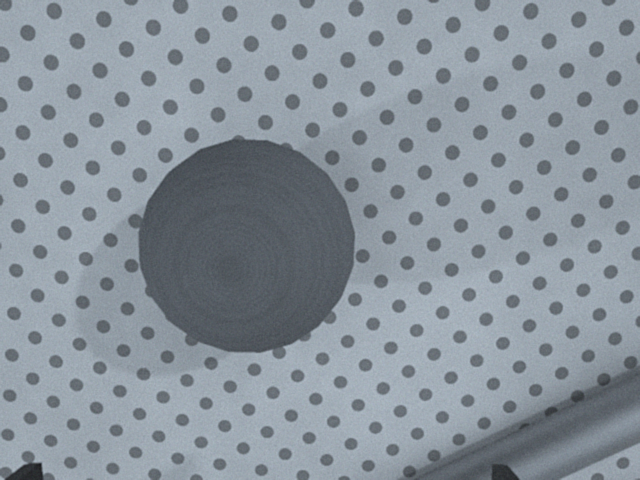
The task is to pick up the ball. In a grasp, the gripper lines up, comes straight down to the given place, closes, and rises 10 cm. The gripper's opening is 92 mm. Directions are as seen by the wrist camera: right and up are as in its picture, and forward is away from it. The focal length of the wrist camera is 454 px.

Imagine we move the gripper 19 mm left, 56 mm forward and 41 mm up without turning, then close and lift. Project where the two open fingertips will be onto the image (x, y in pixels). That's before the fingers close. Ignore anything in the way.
(90, 263) and (369, 264)

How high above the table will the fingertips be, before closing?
41 mm

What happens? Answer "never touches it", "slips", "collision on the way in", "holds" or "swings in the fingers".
holds
